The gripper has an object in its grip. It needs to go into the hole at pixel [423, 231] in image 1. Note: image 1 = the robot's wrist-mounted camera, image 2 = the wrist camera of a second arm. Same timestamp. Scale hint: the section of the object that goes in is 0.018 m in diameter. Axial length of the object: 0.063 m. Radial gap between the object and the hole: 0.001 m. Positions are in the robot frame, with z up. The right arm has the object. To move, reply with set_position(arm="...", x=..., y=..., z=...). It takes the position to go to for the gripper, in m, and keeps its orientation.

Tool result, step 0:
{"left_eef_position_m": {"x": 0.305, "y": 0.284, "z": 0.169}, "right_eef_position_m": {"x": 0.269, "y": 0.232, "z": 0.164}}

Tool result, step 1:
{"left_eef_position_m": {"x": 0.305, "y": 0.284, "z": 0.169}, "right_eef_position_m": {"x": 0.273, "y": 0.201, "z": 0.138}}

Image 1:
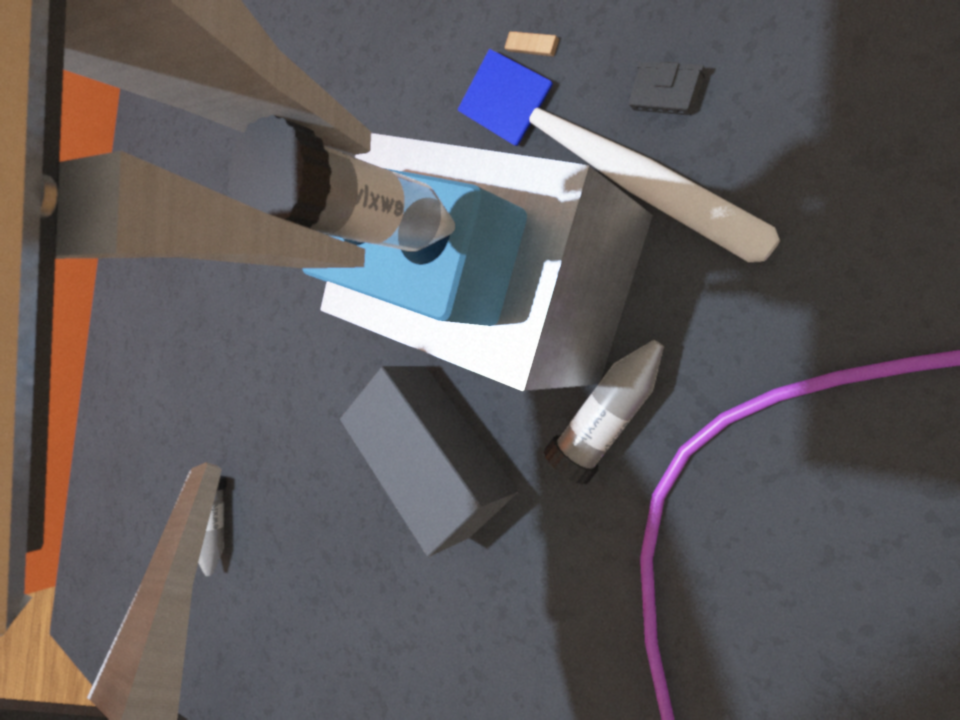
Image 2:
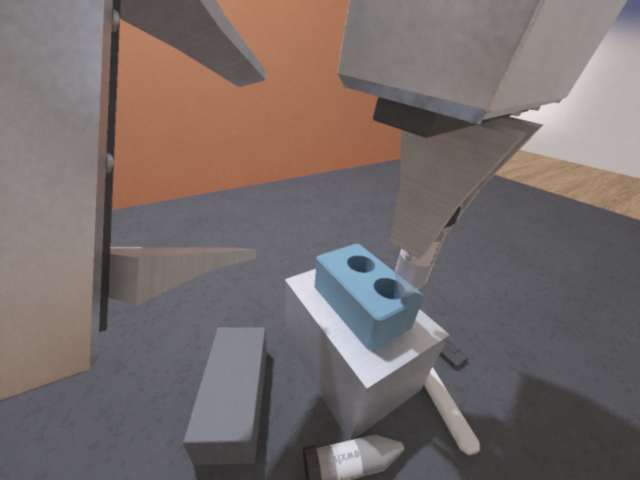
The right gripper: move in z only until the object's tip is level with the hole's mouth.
set_position(arm="right", x=0.273, y=0.201, z=0.137)
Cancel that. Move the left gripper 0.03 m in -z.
set_position(arm="left", x=0.305, y=0.284, z=0.139)
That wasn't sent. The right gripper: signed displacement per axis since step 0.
{"x": 0.004, "y": -0.031, "z": -0.026}
